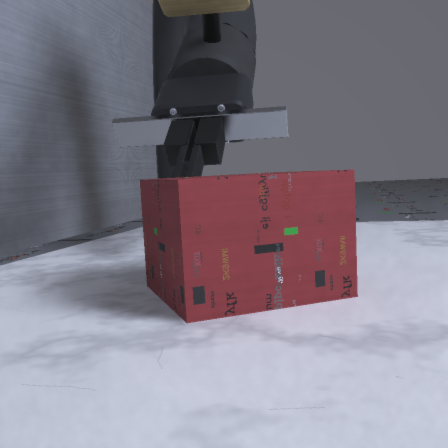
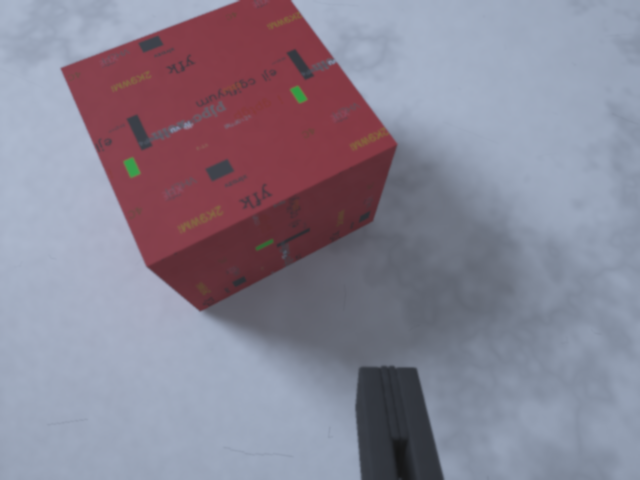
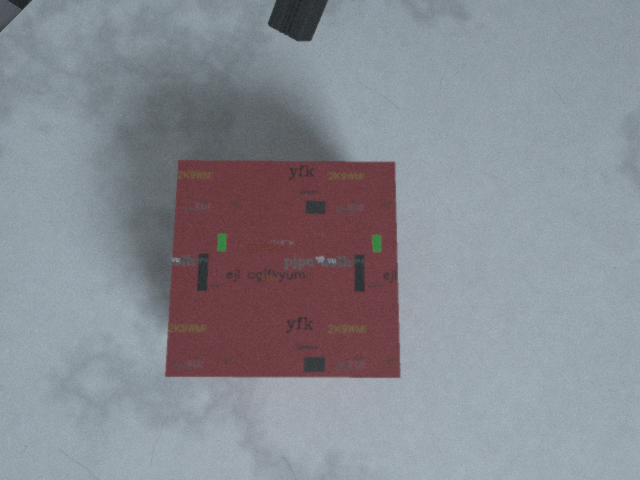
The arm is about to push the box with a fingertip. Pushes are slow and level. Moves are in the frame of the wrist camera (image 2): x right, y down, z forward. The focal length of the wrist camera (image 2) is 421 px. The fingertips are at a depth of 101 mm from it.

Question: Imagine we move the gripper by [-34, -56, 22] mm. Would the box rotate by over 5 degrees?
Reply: No

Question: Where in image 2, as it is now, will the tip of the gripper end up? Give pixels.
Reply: [257, 168]

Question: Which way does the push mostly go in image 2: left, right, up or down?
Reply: up

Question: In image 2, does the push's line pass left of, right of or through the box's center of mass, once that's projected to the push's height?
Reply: Through it

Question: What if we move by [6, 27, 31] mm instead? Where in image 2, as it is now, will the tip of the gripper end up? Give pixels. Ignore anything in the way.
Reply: [390, 438]

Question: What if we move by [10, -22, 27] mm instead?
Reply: [404, 283]
